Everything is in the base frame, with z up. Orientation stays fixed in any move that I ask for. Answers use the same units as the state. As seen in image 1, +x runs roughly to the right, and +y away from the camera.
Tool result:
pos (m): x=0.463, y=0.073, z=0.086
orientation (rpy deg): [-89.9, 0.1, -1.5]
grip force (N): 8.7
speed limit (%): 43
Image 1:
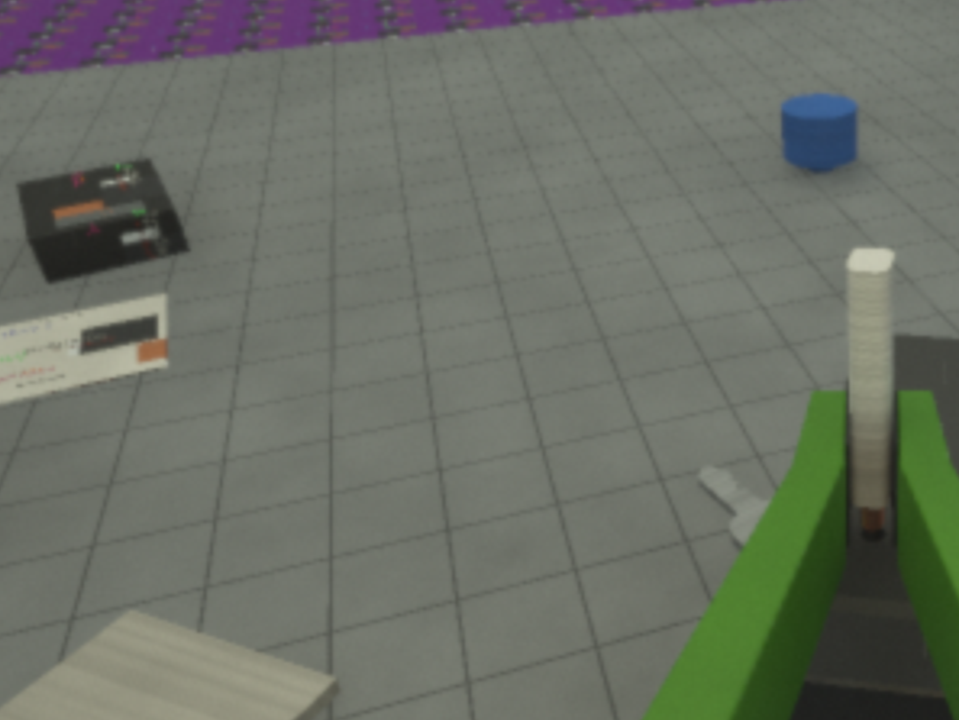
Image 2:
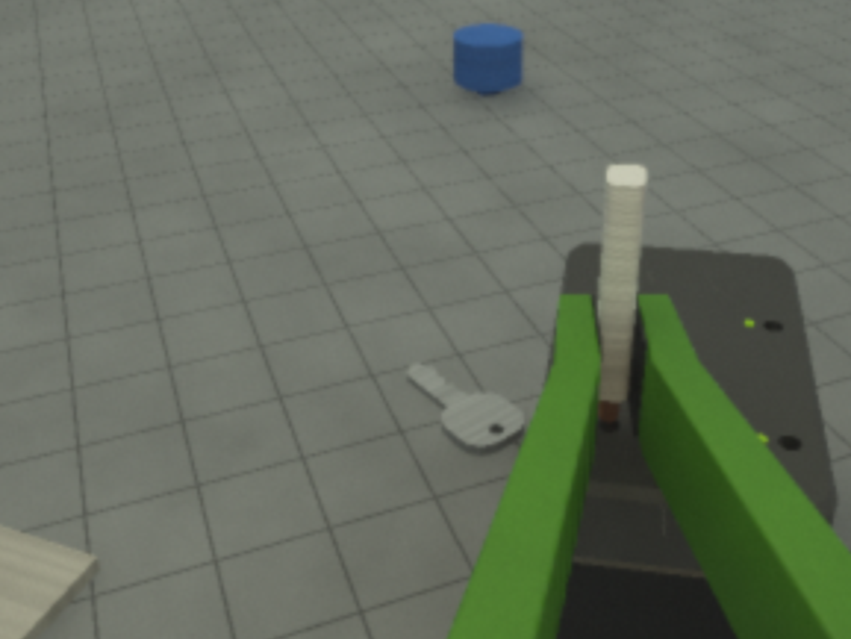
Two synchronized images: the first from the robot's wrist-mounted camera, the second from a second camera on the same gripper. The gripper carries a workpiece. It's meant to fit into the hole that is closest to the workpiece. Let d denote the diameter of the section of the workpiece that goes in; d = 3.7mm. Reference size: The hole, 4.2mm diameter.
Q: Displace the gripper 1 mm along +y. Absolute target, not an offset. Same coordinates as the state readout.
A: x=0.463, y=0.074, z=0.086
